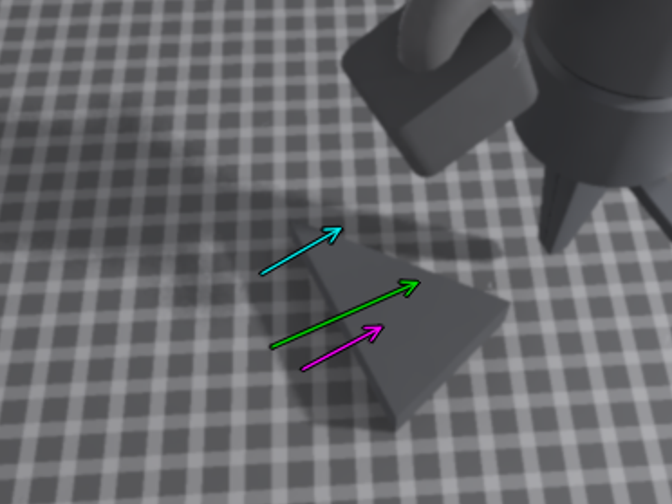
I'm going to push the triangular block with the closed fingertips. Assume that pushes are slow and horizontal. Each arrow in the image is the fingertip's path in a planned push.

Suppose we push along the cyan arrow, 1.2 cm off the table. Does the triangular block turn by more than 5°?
Yes.
